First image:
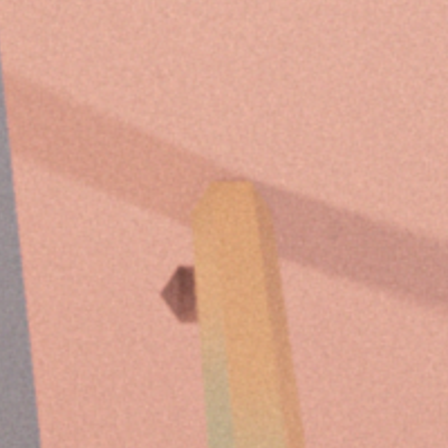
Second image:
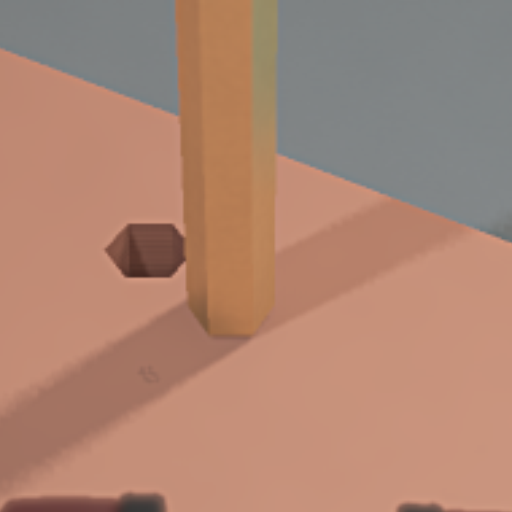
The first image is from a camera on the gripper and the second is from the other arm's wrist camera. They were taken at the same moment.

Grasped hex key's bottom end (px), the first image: (230, 210)
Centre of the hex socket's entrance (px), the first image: (200, 295)
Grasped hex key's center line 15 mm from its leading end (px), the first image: (242, 312)
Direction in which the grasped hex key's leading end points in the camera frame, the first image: [-0.07, -0.62, 0.78]
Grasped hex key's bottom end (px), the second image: (230, 308)
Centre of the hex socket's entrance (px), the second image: (149, 250)
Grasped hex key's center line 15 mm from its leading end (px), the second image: (228, 174)
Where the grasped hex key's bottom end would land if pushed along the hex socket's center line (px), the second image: (230, 312)
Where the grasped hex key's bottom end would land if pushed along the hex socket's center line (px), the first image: (231, 206)
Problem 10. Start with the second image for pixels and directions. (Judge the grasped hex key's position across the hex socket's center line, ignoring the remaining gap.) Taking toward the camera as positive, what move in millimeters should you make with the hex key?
-6.8 mm
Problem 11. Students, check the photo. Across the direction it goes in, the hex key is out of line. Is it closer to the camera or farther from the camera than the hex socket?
Closer
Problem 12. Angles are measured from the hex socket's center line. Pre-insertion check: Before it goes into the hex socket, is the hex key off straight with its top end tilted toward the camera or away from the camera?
Its top end is tilted 7° toward the camera.
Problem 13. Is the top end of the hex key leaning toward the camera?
Yes
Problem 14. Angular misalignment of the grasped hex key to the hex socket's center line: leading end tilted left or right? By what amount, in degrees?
1° right
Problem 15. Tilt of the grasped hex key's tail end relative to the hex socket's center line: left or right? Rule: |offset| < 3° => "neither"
neither
